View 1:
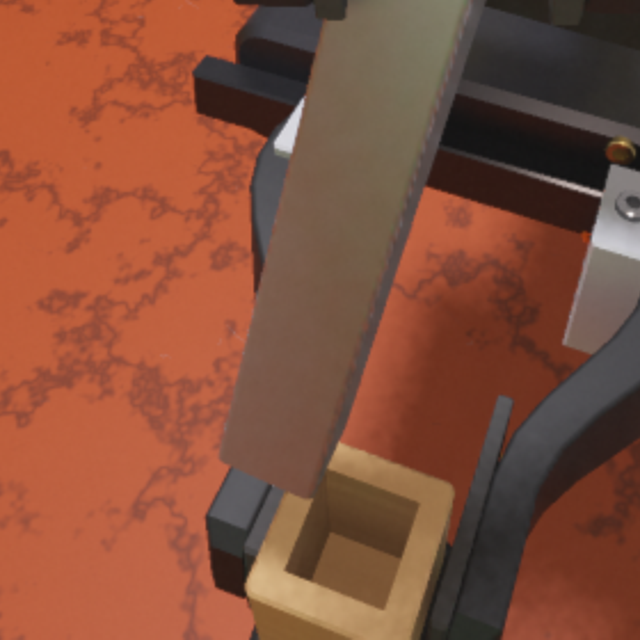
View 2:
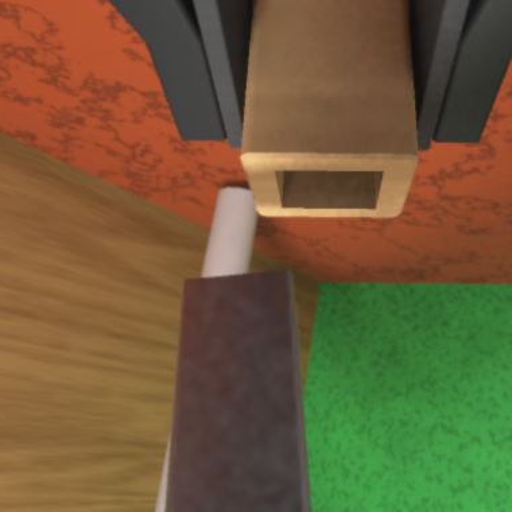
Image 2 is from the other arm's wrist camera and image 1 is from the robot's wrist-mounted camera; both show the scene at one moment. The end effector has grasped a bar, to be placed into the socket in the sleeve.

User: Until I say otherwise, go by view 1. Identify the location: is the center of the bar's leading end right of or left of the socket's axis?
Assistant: left

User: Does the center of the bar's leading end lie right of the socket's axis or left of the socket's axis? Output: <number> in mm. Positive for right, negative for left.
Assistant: -6.1

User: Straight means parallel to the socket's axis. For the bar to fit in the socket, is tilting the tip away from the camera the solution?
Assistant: Yes

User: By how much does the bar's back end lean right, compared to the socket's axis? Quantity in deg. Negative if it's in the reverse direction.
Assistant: +15

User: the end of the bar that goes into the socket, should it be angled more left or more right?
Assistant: right

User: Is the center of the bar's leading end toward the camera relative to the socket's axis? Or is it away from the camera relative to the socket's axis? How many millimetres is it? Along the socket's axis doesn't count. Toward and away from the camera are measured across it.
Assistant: 5.8 mm away

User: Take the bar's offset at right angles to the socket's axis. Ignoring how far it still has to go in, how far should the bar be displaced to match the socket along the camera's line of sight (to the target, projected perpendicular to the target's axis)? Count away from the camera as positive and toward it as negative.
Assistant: -5.8 mm

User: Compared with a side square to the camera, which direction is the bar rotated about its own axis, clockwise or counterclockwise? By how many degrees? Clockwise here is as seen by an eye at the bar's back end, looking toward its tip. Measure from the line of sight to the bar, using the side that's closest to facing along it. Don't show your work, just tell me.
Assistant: 10° clockwise
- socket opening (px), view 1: (353, 536)
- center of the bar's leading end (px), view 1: (284, 440)
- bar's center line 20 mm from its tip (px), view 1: (326, 293)
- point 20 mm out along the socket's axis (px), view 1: (351, 459)
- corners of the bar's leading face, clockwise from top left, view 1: (259, 383), (348, 422), (311, 502), (215, 459)
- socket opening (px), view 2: (329, 191)
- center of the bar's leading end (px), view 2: (243, 303)
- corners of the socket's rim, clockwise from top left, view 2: (274, 170), (383, 171), (375, 209), (282, 208)
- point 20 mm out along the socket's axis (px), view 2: (327, 390)
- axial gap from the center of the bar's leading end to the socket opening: 12.5 mm
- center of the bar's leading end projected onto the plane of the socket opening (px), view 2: (251, 182)
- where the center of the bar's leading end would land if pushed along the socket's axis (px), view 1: (290, 488)
